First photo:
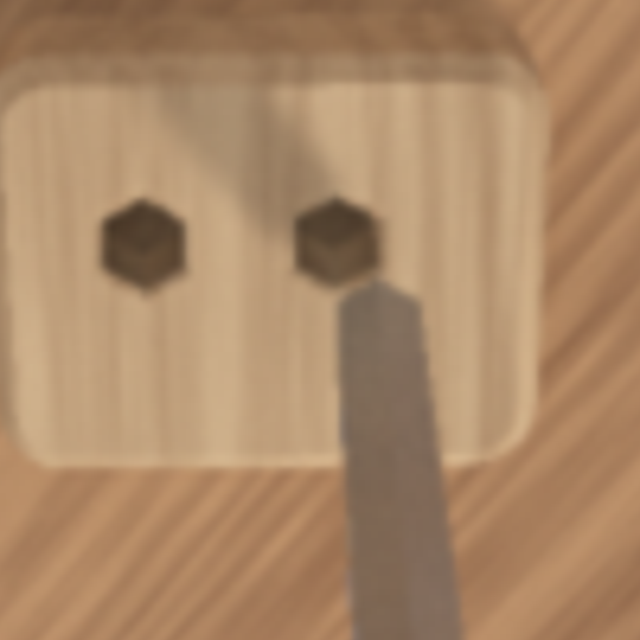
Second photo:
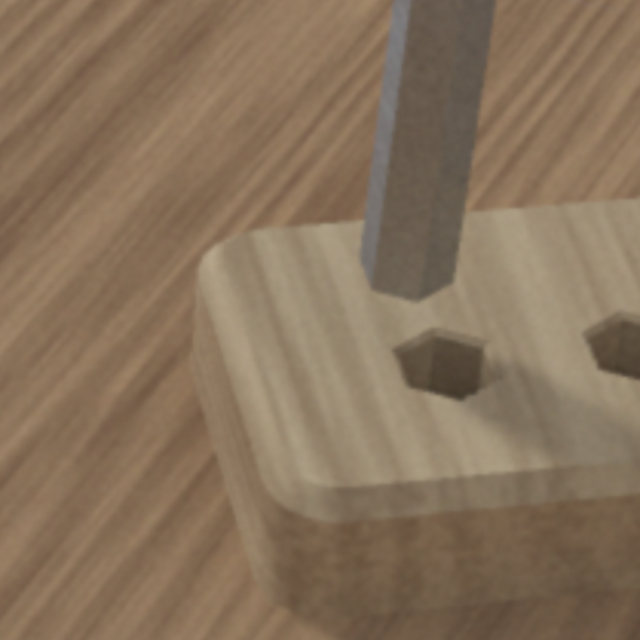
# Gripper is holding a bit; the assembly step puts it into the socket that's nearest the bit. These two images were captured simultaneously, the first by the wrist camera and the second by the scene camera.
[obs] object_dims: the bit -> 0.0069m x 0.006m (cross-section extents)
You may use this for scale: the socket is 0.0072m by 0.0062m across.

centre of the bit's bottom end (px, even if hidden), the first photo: (377, 321)
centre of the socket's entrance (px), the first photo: (337, 245)
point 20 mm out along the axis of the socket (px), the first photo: (349, 362)
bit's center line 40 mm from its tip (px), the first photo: (401, 577)
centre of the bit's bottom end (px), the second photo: (405, 274)
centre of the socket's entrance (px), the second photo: (447, 363)
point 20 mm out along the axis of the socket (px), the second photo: (473, 135)
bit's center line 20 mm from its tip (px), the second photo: (437, 48)
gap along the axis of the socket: 5.5 mm
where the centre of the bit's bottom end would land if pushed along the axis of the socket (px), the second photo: (399, 335)
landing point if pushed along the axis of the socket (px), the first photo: (373, 290)

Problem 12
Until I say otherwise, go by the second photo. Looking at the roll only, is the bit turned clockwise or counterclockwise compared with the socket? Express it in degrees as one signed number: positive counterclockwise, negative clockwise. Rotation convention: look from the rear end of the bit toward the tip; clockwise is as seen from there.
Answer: 1

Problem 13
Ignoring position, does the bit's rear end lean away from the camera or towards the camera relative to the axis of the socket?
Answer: towards

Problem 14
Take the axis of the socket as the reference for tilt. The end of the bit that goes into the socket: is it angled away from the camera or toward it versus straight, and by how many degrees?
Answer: Away from the camera, 2°

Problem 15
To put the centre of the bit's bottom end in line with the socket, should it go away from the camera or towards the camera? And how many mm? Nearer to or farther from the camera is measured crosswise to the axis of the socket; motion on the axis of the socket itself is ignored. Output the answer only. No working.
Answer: towards, 2.5 mm

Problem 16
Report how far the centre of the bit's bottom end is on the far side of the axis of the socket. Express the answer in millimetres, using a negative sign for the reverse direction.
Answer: 2.5

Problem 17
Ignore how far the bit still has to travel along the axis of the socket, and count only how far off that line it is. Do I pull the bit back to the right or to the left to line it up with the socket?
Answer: right

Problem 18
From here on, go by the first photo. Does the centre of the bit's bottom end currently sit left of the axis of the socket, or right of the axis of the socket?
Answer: right

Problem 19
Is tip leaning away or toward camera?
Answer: away

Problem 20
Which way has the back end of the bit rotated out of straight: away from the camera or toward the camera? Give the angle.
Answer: Toward the camera, 2°
